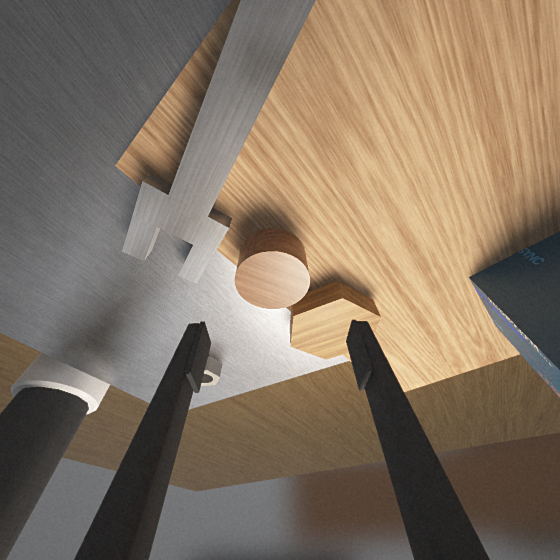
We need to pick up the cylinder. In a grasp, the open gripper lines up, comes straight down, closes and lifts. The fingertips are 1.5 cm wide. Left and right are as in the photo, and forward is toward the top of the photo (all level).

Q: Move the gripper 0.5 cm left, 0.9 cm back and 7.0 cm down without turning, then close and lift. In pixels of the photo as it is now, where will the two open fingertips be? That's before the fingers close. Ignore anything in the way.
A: (226, 258) and (315, 258)

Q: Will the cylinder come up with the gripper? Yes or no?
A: Yes

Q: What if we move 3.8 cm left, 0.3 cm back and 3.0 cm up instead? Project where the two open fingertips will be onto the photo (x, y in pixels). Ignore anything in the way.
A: (82, 406) and (259, 403)

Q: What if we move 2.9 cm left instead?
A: (142, 332) and (282, 330)

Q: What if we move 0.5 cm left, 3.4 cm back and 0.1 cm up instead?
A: (210, 374) and (327, 372)

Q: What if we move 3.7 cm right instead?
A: (293, 331) and (432, 329)
